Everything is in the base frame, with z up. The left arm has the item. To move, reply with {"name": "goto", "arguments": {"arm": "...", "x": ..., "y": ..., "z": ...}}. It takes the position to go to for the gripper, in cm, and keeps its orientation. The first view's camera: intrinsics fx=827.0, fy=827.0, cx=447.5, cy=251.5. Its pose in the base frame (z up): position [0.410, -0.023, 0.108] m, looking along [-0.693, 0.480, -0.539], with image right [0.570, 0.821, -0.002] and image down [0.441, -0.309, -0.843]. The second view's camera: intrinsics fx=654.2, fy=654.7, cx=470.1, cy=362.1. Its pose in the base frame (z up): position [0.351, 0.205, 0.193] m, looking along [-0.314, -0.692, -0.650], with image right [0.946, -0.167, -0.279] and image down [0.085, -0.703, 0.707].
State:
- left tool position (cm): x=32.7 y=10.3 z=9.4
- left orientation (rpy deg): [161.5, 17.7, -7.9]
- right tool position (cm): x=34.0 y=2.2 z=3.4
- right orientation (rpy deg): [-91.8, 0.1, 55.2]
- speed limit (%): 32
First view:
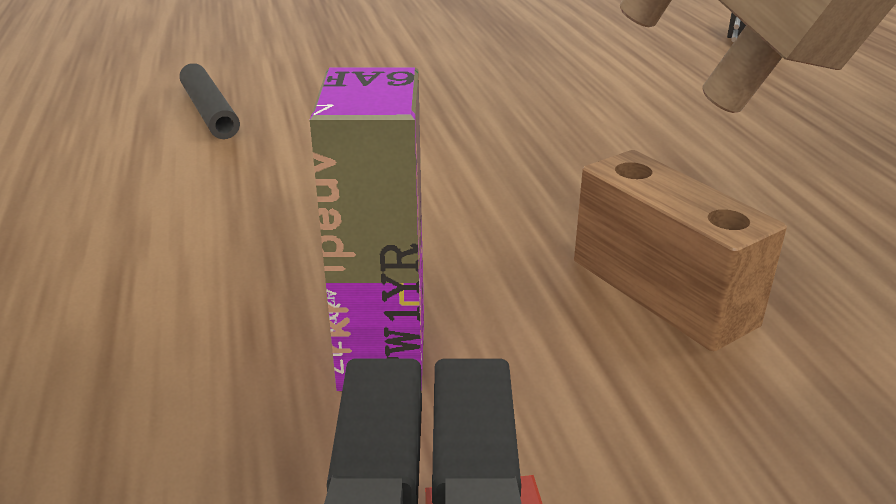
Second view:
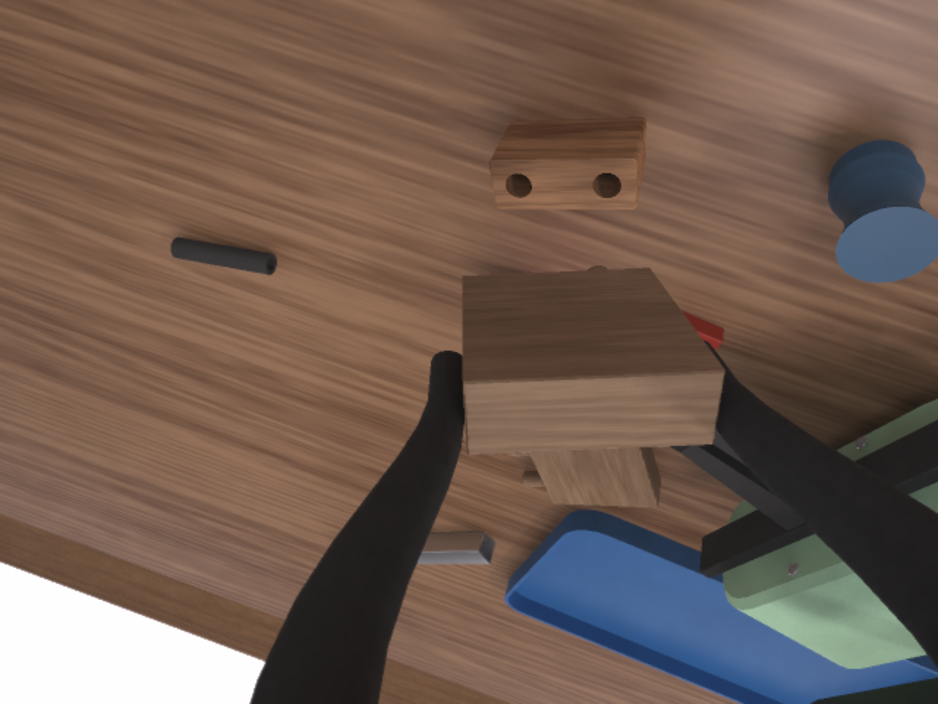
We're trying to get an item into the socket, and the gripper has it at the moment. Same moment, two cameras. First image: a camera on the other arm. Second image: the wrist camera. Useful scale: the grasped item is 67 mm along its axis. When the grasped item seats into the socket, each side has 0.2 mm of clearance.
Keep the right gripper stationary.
{"name": "goto", "arguments": {"arm": "right", "x": 34.0, "y": 2.2, "z": 3.4}}
